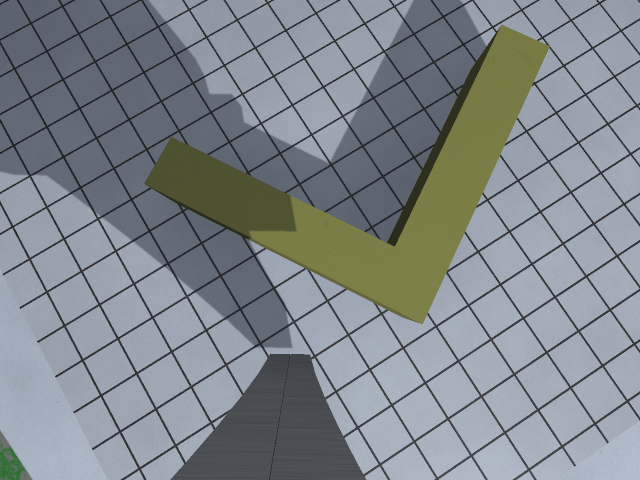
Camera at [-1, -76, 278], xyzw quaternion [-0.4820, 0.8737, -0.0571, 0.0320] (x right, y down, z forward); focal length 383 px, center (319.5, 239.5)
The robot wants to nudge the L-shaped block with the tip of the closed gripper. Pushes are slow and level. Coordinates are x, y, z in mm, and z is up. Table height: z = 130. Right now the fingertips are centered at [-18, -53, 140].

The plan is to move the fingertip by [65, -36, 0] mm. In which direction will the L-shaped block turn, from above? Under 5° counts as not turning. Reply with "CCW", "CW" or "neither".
CW

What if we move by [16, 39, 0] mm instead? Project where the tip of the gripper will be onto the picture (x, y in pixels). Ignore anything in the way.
[171, 388]

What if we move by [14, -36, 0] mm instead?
[356, 276]
